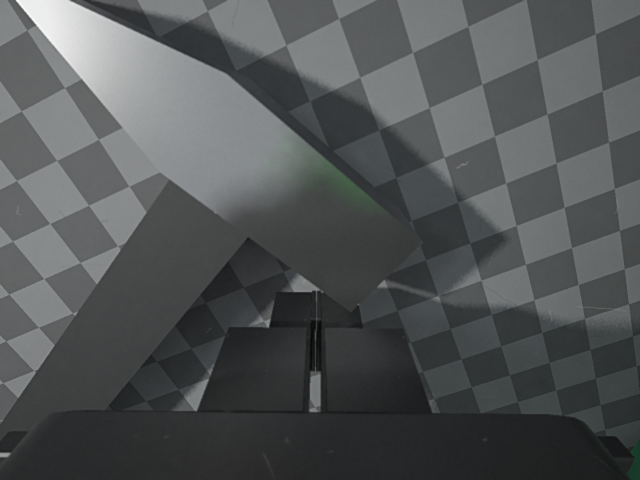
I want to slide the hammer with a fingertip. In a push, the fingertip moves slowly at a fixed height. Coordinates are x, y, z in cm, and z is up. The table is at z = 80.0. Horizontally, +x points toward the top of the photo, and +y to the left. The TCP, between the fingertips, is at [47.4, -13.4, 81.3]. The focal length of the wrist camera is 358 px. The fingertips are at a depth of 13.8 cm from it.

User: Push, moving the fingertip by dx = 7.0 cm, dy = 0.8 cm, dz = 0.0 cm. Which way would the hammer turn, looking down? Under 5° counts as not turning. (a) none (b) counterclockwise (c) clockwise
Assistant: b

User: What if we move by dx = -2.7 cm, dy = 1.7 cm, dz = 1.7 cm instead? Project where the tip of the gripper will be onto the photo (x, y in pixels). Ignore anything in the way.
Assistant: [271, 403]

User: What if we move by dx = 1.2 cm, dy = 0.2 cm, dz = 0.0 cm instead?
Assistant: [310, 287]
